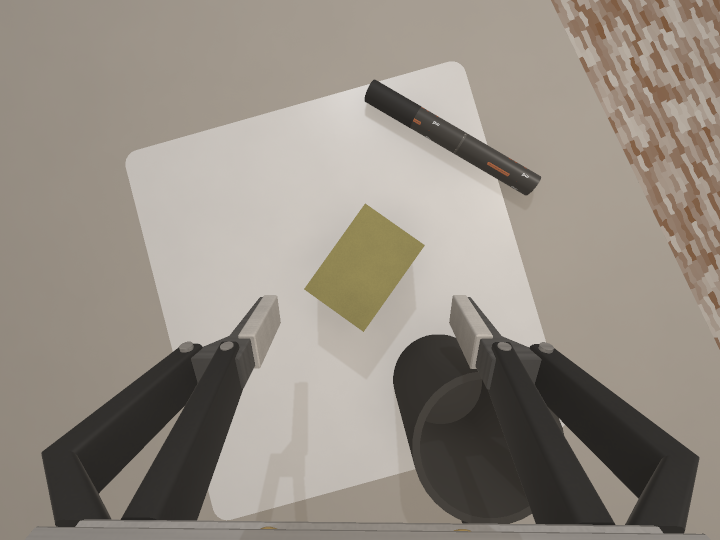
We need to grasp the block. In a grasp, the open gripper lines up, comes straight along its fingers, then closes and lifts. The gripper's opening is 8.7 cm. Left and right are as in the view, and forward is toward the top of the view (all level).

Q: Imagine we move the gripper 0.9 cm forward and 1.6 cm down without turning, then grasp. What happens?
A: The fingers miss it, and close on air.

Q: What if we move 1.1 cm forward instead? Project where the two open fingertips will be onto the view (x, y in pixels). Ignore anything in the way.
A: [279, 287] and [450, 287]

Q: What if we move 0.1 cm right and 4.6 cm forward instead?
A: [281, 219] and [451, 218]

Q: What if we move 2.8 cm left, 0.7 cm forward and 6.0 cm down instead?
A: [264, 291] and [386, 291]

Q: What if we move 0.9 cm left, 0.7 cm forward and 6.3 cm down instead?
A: [291, 290] and [412, 290]
